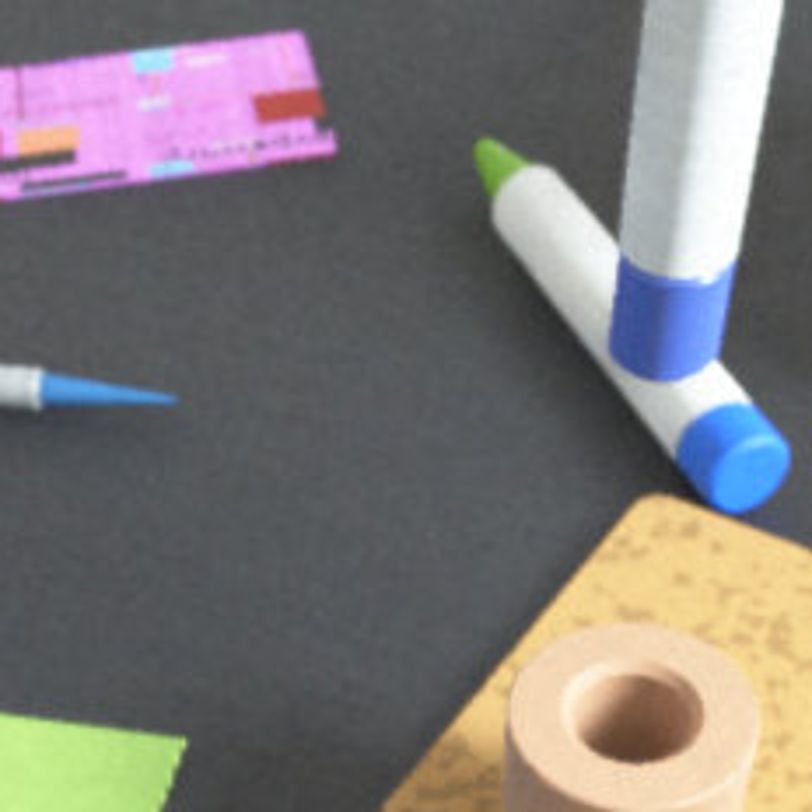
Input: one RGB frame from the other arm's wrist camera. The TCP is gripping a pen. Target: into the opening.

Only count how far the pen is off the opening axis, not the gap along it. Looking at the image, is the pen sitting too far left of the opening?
Yes

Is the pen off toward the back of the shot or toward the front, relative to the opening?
Toward the back

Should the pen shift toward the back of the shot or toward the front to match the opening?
Toward the front

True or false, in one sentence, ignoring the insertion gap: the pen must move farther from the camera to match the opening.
False, it must not move farther from the camera.
